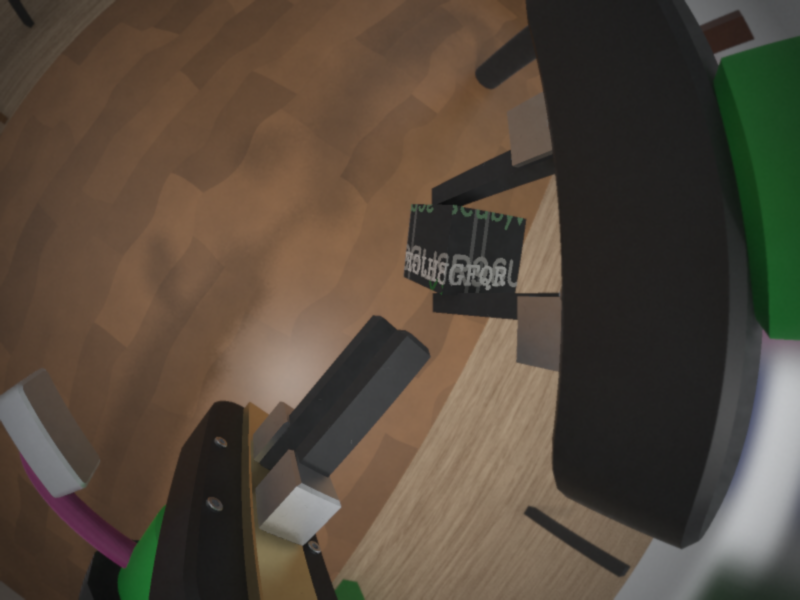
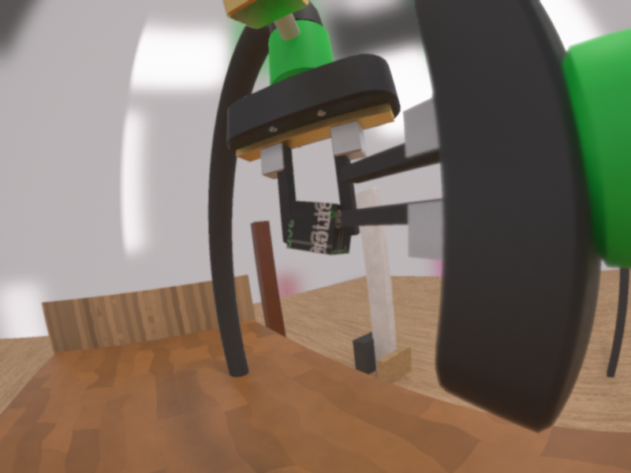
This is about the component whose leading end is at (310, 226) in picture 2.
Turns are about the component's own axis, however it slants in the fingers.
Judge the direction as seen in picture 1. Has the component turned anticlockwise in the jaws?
No

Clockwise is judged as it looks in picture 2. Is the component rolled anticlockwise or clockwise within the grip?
Clockwise

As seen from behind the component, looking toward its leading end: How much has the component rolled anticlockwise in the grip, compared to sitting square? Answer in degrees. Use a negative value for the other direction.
14
